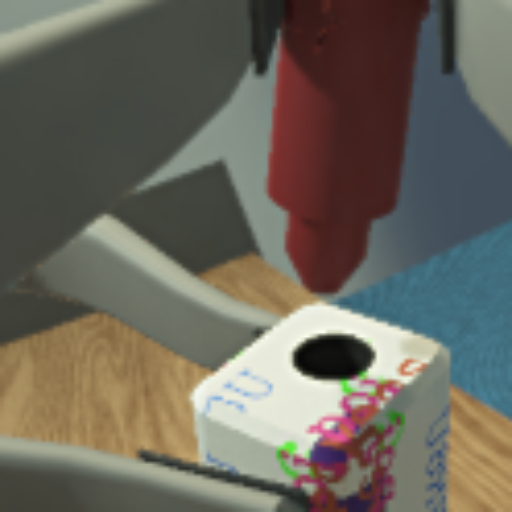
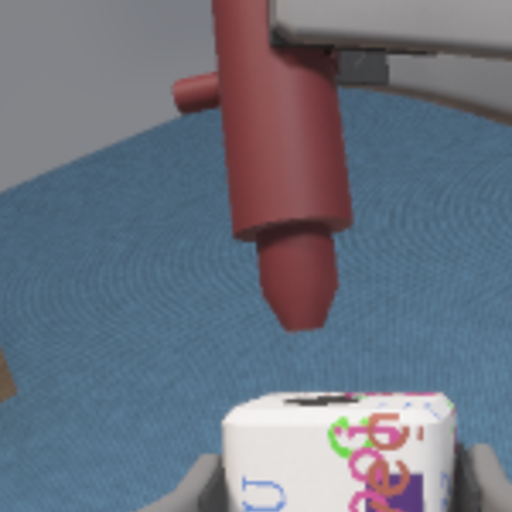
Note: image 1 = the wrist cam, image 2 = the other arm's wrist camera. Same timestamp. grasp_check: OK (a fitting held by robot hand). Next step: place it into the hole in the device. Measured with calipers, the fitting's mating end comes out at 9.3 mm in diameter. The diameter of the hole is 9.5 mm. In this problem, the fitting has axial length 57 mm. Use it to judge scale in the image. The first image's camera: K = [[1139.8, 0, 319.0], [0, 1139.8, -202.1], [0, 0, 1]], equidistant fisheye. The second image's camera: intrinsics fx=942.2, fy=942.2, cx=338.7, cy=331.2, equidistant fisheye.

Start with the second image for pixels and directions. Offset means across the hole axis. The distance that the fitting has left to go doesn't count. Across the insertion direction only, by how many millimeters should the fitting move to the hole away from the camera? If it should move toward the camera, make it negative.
+2 mm

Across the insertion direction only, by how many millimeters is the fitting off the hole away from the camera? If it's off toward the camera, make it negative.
-2 mm

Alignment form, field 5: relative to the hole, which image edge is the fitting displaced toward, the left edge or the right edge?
Left edge

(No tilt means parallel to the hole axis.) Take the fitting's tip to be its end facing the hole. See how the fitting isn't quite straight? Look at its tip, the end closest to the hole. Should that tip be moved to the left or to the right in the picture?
Left

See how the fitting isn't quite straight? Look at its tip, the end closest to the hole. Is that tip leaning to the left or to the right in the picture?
Right

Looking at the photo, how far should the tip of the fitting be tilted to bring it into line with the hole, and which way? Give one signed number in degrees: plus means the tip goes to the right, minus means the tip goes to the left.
-5°

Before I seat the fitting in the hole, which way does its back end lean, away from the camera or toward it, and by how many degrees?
Away from the camera, by 6 degrees.

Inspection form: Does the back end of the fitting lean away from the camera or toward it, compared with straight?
The back end leans 6° away from the camera.
